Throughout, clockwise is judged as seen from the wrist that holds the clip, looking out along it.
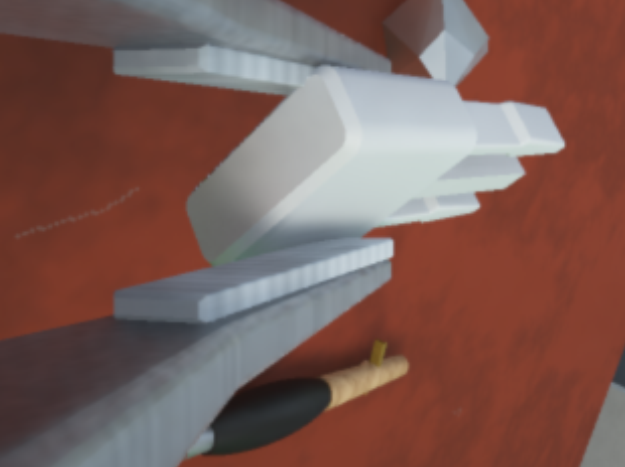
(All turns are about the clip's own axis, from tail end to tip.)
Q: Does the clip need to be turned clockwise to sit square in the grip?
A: yes

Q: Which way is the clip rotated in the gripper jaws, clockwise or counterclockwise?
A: counterclockwise
